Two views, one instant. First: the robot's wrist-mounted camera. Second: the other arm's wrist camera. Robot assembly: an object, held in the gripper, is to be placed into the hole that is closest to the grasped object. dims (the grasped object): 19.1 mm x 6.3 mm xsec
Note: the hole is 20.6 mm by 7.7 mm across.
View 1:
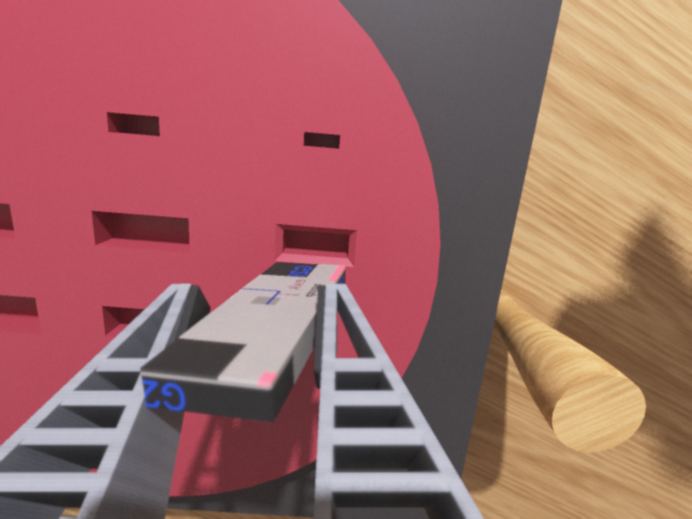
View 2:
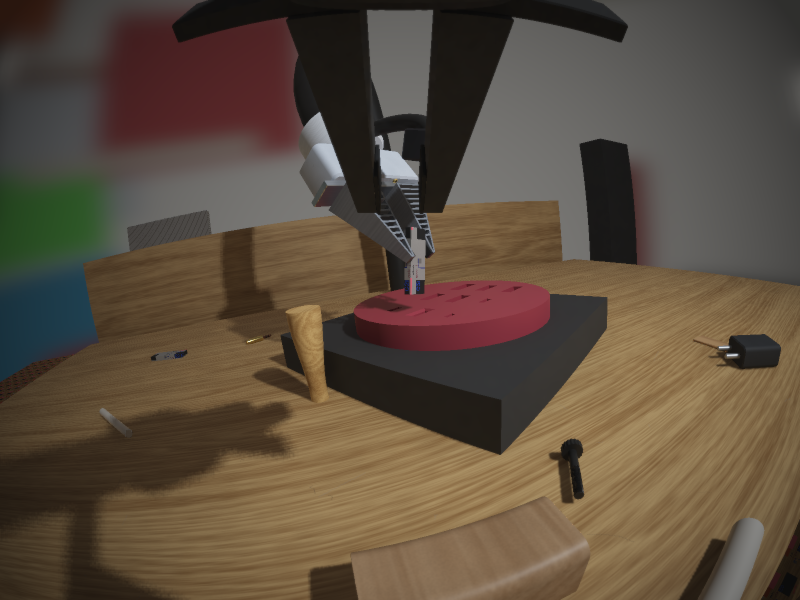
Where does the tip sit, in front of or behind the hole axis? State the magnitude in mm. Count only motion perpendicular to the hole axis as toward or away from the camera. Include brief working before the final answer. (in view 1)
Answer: View 1: tip at (311, 274), hole at (315, 245)
View 2: tip at (414, 294), hole at (420, 312)
Let g be the gap along the axis, d the offset away from view 1's camera, and s the offset to the right in view 1
s ≈ 1.1 mm
In view 1 it looks 7.8 mm out along the axis: 0.26 g + 0.96 d - 0.02 s = 7.8
In view 2 it looks 15.2 mm out along the axis: 0.97 g + 0.19 d - 0.13 s = 15.2
Solving: g = 15.0 mm, d = 4.1 mm
=> 4.1 mm behind
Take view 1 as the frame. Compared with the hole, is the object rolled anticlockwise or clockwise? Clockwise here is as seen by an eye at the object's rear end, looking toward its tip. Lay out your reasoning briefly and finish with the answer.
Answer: Across its tip, its midline runs from (277, 272) to (345, 276)
Matched to the hole, that would run from (277, 269) to (345, 279)
So it's rolled about 5° anticlockwise
=> Anticlockwise
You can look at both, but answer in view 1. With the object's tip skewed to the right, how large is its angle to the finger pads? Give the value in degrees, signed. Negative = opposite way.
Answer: 10
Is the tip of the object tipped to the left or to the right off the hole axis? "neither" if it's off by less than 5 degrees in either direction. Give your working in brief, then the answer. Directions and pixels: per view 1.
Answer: Tip at (311, 274)
50 mm back along its center line: (221, 376)
If it were straight, that would be at (281, 385)
The difference has a component of 60.6 px to the left
At about 6.88 px/mm, that's 60.6 / 6.88 = 8.8 mm
Its rear end leans asin(8.8 / 50) = 10° that way, so its tip points to the right
=> Right
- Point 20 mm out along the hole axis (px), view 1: (309, 265)
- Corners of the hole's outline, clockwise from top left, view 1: (282, 230), (350, 236), (347, 260), (281, 255)
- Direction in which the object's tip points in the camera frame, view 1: [0.18, -0.27, 0.95]
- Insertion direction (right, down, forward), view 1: [0.00, -0.29, 0.96]
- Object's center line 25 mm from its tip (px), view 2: (415, 264)
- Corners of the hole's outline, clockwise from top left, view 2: (408, 314), (424, 308), (431, 309), (415, 315)
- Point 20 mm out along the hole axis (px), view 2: (417, 288)
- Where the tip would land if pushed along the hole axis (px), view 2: (416, 311)
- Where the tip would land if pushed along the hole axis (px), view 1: (315, 258)
